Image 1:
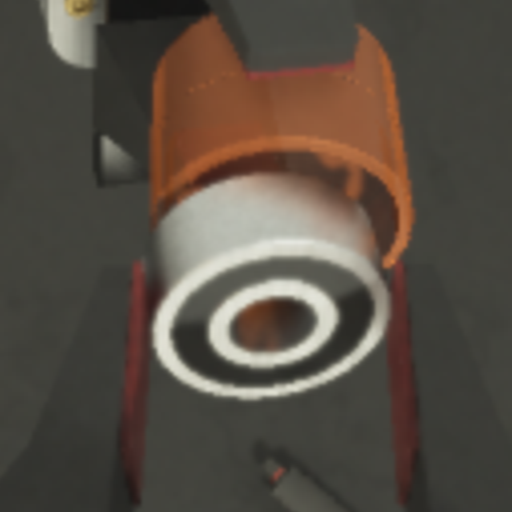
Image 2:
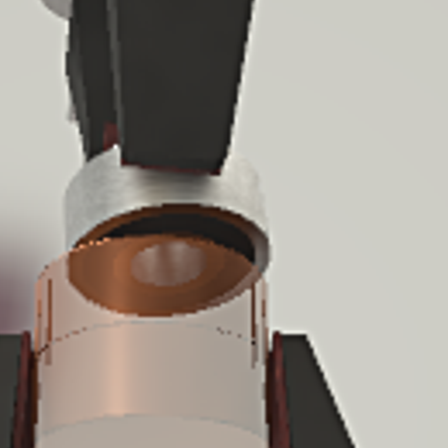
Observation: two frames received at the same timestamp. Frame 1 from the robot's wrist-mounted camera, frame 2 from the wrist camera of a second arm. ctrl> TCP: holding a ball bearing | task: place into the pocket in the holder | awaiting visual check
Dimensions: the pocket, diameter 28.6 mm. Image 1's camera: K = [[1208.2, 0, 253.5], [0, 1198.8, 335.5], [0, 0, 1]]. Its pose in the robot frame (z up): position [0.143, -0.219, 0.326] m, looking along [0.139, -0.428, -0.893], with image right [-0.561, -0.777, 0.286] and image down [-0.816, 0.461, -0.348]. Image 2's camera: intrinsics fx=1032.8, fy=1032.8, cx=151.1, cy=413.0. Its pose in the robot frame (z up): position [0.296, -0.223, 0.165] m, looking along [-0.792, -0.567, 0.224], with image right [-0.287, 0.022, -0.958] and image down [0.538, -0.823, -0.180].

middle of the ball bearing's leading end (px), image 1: (259, 258)
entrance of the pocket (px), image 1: (281, 231)
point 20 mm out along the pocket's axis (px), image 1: (290, 367)
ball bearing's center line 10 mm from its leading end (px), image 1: (272, 320)
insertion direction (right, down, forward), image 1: [-0.04, -0.82, 0.58]
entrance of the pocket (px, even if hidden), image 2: (151, 289)
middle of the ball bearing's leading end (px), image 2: (168, 265)
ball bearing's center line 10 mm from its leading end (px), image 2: (162, 205)
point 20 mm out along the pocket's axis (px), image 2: (151, 165)
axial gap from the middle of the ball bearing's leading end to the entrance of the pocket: 2.5 mm
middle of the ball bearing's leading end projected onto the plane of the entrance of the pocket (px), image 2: (168, 281)
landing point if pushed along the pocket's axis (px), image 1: (258, 243)
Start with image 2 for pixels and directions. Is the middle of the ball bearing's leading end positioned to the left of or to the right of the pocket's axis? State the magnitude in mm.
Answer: right, 2.4 mm
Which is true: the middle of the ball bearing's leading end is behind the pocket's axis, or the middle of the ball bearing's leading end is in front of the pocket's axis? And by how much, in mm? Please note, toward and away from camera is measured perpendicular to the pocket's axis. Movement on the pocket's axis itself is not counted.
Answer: in front, 2.5 mm
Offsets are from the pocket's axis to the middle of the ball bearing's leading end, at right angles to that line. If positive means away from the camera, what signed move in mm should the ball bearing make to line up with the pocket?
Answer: +2.5 mm
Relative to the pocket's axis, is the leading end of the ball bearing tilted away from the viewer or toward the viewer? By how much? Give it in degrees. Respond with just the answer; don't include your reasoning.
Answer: toward, 6°
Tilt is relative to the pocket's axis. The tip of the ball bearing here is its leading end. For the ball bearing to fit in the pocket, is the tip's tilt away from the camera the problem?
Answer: No
